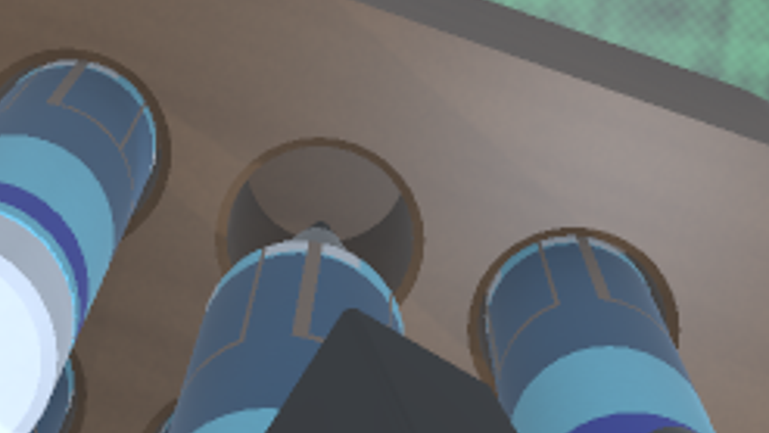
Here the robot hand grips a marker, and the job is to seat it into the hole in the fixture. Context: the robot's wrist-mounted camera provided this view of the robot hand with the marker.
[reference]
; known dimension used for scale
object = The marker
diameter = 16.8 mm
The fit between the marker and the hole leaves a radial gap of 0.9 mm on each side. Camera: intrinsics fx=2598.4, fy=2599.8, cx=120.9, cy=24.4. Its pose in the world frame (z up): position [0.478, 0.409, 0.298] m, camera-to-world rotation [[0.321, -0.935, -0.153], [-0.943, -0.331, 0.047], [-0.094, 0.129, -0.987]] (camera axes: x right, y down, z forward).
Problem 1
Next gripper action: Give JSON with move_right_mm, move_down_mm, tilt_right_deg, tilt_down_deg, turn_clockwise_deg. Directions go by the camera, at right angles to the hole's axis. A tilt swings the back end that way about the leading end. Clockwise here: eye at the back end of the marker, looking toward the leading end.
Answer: {"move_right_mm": -0.2, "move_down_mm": 2.1, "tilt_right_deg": 1, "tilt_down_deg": -2, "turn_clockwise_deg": 0}
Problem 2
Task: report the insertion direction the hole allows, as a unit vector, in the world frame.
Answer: [0.00, 0.00, -1.00]
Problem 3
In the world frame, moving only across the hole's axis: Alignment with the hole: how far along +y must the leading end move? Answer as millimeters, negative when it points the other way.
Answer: 0
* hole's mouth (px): [319, 240]
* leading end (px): [320, 229]
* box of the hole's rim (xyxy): [226, 148, 413, 331]
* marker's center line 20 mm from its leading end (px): [311, 284]
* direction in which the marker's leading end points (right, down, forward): [0.12, -0.17, 0.98]
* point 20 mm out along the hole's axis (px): [315, 286]
